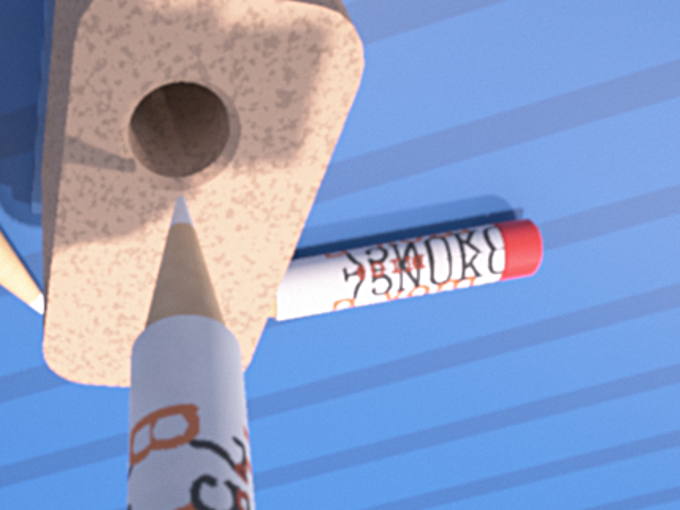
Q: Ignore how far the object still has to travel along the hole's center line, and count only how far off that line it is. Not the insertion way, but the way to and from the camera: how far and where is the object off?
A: 8.4 mm too far from the camera

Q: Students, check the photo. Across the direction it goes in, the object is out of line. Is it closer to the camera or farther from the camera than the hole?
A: Farther

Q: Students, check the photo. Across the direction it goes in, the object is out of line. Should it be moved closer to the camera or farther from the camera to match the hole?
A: Closer

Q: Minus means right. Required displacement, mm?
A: -1.8 mm

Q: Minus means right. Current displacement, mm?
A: 1.8 mm

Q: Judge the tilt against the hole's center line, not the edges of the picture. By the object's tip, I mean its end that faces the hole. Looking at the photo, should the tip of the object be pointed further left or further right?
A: It should be pointed further left.

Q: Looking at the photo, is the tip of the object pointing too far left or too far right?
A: It's pointing too far right.
